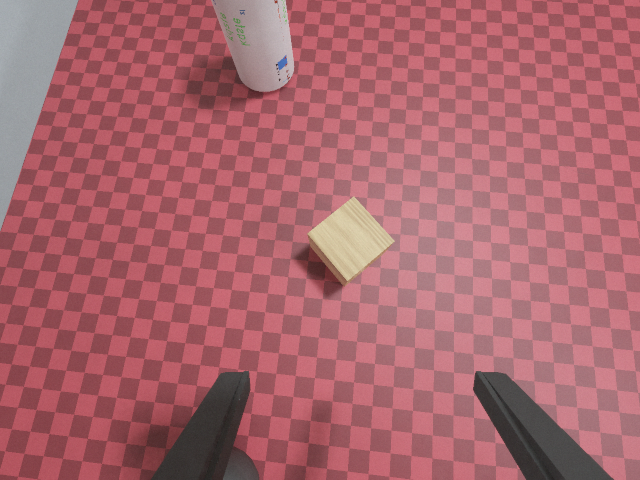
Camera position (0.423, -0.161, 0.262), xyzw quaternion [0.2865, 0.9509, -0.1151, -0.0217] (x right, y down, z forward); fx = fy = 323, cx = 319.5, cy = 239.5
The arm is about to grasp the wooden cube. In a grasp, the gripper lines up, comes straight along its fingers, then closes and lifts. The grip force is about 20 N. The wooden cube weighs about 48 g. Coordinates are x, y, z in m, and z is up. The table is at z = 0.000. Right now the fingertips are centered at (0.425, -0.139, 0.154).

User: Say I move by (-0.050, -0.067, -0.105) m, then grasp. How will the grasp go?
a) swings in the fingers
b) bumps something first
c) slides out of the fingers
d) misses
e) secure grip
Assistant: d
